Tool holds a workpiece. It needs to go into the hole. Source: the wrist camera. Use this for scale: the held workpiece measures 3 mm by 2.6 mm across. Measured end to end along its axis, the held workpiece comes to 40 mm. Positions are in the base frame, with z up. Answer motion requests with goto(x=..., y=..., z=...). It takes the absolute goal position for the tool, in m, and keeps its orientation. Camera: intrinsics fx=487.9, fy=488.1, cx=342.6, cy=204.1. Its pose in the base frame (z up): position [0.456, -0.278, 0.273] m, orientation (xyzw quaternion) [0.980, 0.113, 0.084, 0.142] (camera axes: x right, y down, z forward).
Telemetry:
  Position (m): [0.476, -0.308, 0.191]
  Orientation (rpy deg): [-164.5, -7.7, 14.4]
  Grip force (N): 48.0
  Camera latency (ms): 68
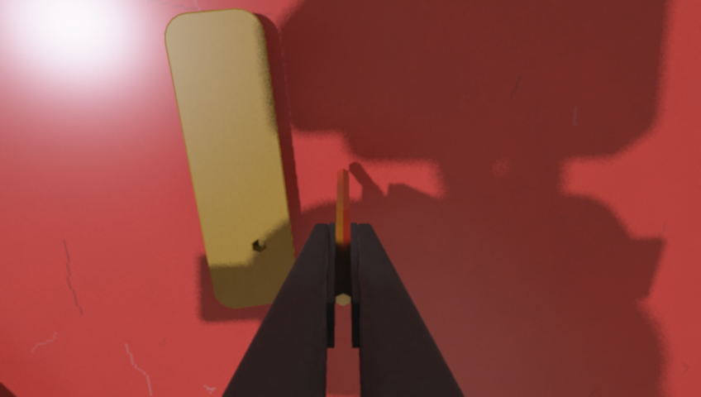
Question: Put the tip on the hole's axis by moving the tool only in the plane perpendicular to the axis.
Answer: goto(x=0.461, y=-0.330, z=0.191)
